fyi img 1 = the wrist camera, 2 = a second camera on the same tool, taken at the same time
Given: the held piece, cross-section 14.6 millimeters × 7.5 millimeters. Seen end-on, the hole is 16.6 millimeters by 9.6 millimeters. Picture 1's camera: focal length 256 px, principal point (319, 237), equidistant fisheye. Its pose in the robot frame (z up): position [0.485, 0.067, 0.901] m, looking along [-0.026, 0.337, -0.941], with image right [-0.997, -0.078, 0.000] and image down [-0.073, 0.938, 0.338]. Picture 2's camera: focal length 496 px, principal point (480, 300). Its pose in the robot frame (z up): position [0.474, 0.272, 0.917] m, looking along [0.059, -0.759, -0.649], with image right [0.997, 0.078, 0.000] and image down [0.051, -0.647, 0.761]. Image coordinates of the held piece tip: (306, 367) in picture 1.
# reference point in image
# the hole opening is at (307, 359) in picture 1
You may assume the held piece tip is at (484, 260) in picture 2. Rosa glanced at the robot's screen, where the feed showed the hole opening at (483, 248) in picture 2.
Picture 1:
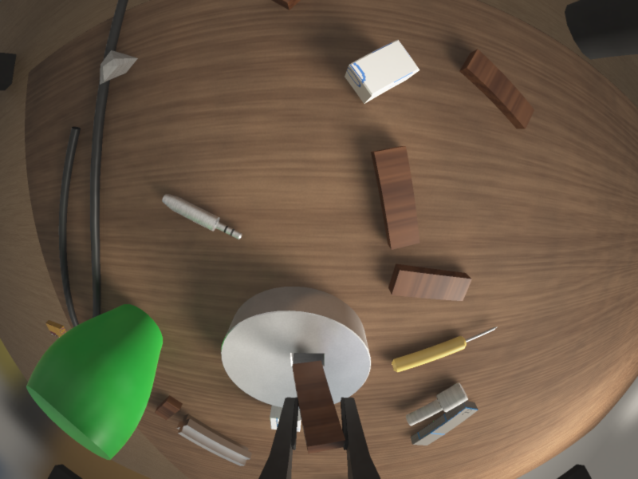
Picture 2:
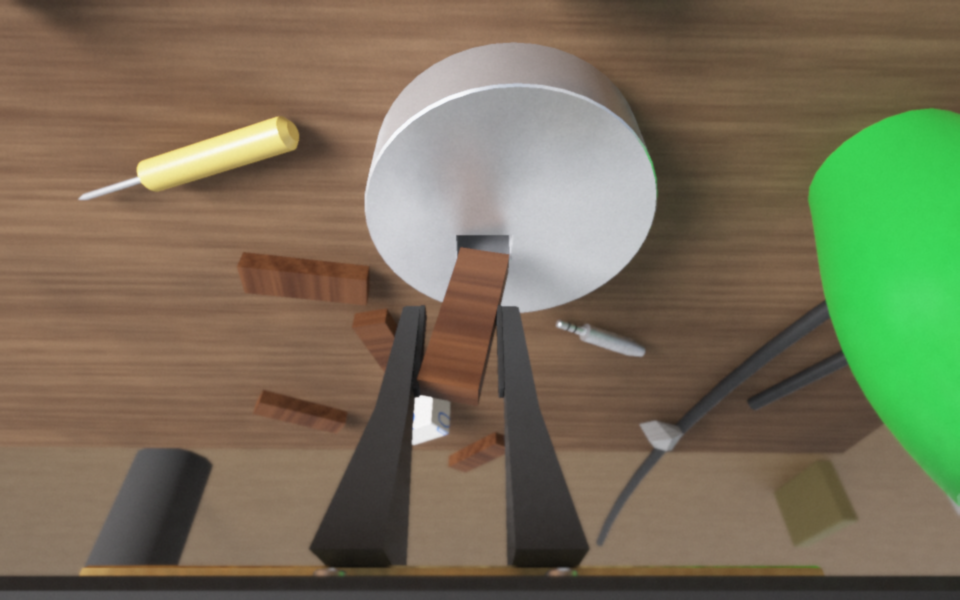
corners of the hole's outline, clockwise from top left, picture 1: (291, 353), (323, 353), (323, 365), (292, 365)
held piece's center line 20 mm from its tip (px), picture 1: (314, 398)
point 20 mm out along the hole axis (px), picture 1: (306, 389)
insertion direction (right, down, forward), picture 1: [0.00, -0.34, 0.94]
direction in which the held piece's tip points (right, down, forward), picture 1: [-0.20, -0.34, 0.92]
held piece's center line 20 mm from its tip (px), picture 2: (470, 311)
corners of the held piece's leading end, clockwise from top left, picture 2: (460, 247), (509, 254), (508, 272), (461, 265)
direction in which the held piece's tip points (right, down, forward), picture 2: [0.20, -0.74, 0.64]
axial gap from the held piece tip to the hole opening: 5 mm
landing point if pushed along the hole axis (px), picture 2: (484, 248)
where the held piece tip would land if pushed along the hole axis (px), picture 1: (307, 359)
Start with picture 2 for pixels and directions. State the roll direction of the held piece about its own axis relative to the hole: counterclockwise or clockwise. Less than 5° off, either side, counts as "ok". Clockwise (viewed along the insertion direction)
ok
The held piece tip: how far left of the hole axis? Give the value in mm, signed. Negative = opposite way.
0
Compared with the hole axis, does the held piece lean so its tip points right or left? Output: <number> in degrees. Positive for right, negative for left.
11
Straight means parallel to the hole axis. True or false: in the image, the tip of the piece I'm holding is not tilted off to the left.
True
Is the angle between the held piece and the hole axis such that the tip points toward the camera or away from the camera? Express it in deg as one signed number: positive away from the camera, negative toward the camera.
0
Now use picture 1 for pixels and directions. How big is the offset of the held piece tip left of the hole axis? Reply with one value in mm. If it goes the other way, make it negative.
0
